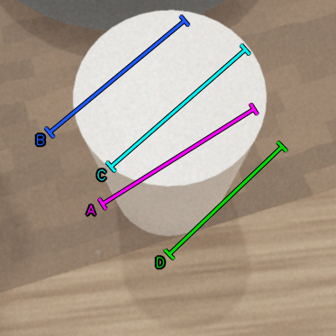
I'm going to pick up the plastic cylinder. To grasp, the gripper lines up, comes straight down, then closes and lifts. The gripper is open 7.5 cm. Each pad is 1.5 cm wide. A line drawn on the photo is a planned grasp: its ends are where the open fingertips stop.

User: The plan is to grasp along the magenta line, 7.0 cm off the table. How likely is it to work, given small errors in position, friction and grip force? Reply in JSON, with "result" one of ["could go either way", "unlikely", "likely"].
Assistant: {"result": "likely"}
